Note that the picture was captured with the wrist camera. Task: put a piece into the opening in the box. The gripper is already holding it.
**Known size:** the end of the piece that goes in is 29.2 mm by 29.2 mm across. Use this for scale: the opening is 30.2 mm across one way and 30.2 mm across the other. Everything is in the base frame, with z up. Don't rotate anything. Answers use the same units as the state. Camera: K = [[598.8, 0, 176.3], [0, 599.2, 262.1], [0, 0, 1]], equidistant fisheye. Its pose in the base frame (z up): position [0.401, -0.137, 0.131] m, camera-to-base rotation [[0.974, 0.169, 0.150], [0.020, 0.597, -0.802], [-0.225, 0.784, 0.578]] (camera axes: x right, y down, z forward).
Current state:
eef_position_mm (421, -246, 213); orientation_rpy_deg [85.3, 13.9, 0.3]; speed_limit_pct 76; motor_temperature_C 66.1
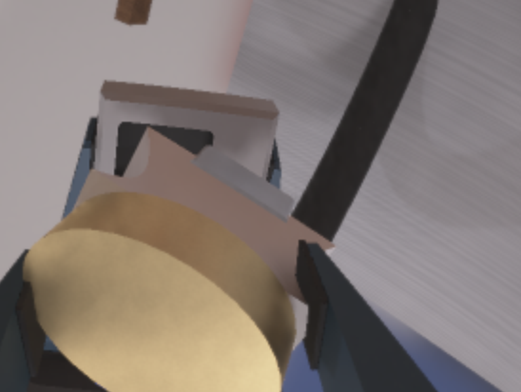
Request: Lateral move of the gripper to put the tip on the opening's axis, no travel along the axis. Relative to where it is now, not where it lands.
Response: (-19, 0, 3)
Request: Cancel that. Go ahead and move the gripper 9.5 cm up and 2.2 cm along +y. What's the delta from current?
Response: (0, 22, 95)
